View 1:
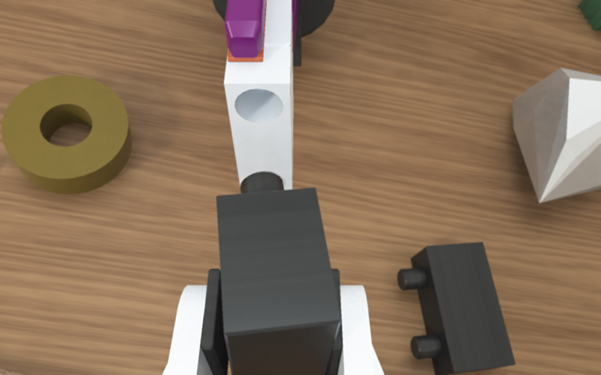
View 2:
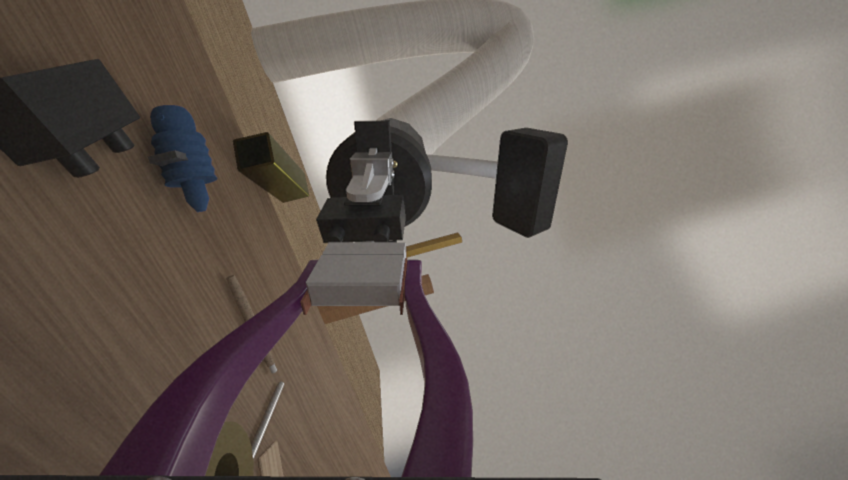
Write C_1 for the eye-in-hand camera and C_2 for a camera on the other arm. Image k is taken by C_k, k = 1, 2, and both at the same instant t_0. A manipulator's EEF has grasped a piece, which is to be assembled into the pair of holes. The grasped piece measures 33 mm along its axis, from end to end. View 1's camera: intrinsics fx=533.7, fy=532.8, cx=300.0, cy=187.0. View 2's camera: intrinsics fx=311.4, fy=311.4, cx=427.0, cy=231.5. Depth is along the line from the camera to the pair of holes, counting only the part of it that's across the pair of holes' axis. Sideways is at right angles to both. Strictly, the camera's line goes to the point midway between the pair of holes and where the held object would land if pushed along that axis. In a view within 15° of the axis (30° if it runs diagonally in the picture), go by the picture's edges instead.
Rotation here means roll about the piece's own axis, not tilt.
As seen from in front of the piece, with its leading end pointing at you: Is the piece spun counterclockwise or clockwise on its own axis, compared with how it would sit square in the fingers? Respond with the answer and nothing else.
counterclockwise
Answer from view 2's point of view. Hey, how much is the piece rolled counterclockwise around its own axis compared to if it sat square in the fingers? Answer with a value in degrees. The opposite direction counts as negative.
3
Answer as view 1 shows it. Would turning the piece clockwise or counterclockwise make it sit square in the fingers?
counterclockwise
